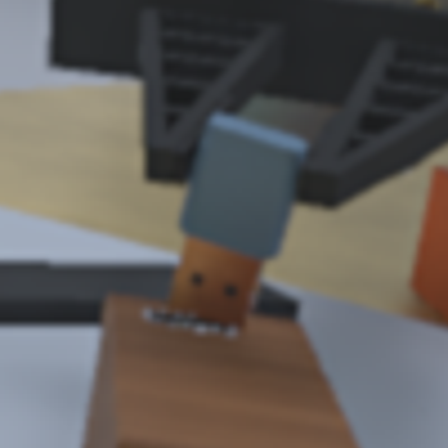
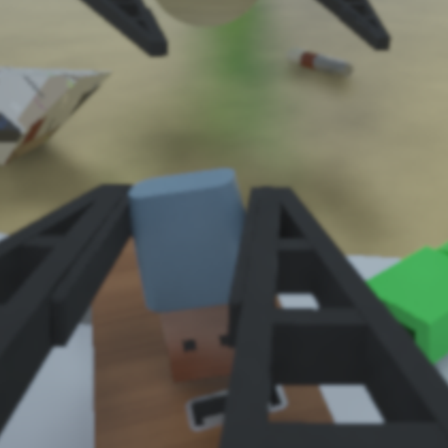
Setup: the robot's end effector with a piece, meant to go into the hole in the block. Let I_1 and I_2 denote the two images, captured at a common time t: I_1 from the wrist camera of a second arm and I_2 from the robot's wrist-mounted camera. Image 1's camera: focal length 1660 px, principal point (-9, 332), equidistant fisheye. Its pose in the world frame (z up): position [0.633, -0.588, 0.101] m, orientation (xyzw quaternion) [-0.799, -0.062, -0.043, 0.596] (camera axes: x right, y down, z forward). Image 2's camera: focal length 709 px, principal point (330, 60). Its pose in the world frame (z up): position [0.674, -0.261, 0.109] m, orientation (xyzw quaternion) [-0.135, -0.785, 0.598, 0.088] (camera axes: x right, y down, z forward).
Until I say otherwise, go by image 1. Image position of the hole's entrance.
(189, 321)
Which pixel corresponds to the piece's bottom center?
(207, 315)
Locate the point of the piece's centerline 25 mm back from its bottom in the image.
(251, 159)
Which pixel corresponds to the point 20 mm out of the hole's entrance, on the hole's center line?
(212, 194)
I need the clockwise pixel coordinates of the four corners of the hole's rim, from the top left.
(148, 311), (227, 323), (230, 332), (150, 319)
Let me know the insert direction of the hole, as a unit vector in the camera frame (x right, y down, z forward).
[-0.14, 0.95, 0.29]
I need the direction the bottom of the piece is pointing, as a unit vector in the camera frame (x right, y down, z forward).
[-0.21, 0.90, 0.39]
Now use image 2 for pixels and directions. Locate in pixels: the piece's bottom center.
(216, 368)
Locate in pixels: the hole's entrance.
(236, 404)
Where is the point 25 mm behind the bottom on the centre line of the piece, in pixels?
(187, 210)
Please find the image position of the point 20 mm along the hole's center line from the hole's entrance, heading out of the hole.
(227, 280)
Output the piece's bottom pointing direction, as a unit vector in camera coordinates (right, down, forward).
[0.13, 0.97, 0.19]
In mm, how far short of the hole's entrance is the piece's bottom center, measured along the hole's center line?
3 mm
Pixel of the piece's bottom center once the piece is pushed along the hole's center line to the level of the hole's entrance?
(217, 384)
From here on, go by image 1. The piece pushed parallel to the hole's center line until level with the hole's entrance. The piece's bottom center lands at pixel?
(203, 332)
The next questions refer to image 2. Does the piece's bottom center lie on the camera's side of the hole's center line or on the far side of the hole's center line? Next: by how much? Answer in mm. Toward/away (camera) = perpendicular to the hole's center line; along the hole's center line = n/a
Far side, 5 mm
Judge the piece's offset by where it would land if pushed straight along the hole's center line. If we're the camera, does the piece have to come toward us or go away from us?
toward us
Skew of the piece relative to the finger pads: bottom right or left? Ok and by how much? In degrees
Right, 10°
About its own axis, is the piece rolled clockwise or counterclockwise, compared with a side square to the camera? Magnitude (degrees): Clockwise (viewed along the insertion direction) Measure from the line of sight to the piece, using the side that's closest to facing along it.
Clockwise, 13°
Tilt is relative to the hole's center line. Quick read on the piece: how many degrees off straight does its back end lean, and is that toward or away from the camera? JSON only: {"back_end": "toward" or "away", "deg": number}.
{"back_end": "away", "deg": 6}
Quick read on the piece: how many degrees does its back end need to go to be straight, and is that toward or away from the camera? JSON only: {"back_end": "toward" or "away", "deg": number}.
{"back_end": "toward", "deg": 6}
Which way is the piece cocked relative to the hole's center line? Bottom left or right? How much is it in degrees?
Right, 5°
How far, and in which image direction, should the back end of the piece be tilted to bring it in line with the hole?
5° to the right
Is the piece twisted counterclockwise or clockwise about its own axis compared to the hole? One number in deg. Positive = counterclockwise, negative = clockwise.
-16
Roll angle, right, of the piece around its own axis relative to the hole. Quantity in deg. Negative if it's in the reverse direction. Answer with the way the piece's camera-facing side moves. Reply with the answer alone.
-16
